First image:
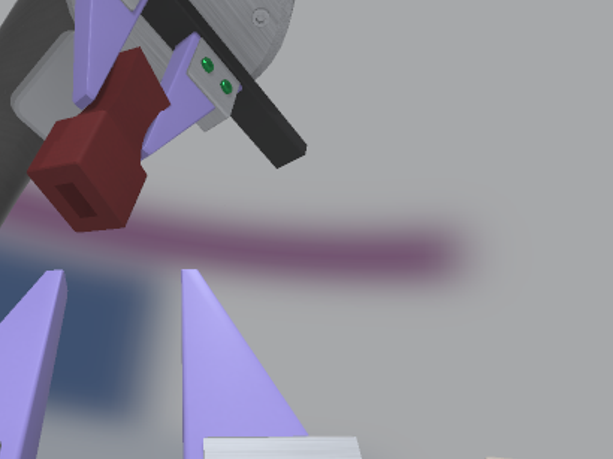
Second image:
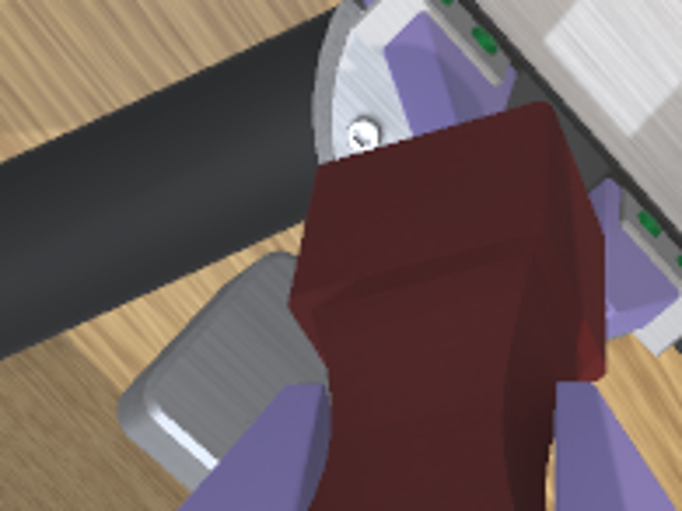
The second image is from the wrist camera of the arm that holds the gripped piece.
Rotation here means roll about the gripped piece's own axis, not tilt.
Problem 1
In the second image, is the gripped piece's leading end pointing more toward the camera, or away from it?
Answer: away
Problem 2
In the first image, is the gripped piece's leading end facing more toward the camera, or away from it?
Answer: toward
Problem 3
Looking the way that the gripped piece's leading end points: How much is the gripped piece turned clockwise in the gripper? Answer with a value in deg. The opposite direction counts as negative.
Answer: -18
